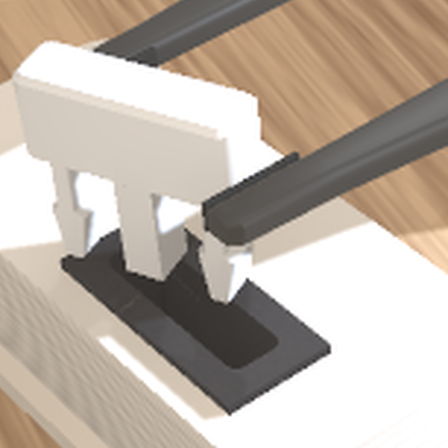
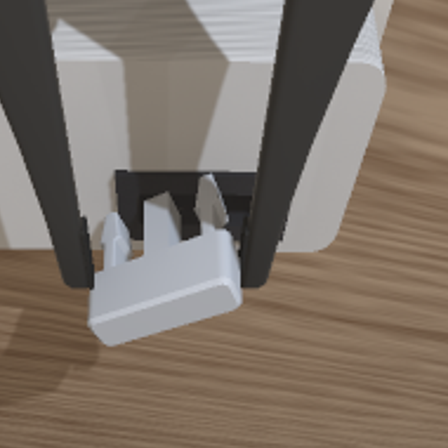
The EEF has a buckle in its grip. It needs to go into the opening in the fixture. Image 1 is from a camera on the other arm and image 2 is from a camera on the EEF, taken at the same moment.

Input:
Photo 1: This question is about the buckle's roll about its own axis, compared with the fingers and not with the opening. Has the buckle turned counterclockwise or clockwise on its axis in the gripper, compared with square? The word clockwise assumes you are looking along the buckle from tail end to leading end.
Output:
counterclockwise
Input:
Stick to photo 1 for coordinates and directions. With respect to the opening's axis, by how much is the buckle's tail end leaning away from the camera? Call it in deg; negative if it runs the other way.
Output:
-0.8
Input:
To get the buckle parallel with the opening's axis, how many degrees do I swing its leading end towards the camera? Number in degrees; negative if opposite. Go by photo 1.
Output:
0.8
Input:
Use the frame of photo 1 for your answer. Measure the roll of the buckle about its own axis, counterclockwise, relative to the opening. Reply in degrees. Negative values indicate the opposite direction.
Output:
24.4
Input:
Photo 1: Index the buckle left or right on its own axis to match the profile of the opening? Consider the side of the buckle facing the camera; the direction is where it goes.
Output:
left
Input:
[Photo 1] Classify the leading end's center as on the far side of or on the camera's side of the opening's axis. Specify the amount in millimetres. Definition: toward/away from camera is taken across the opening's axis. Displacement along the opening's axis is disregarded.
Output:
9.3 mm to the far side
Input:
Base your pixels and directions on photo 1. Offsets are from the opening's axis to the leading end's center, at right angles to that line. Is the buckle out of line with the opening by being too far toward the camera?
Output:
No
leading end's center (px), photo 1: (157, 262)
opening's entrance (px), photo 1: (191, 300)
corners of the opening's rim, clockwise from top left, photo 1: (103, 260), (151, 234), (284, 342), (234, 372)
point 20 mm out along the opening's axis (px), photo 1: (177, 196)
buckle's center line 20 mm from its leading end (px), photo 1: (143, 159)
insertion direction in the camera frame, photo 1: [0.05, 0.70, 0.72]
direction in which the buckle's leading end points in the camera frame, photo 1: [0.04, 0.69, 0.72]
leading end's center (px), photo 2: (162, 207)
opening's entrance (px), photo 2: (203, 210)
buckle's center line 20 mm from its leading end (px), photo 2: (162, 271)
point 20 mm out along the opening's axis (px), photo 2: (203, 274)
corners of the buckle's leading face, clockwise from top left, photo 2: (104, 215), (211, 172), (222, 198), (119, 237)
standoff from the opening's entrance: 0.4 mm
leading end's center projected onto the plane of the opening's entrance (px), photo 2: (162, 206)
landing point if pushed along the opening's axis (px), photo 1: (157, 264)
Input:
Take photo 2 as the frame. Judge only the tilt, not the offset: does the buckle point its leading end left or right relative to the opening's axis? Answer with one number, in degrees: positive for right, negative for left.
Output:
-0.9
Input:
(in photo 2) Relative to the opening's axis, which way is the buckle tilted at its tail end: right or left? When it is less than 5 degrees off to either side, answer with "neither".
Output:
neither
